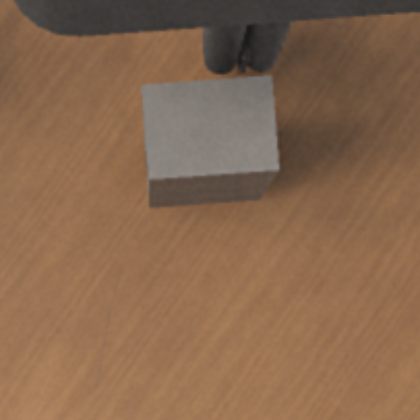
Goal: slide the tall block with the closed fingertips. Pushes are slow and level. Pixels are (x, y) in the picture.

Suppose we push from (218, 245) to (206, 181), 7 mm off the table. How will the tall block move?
It slides along with almost no turn.
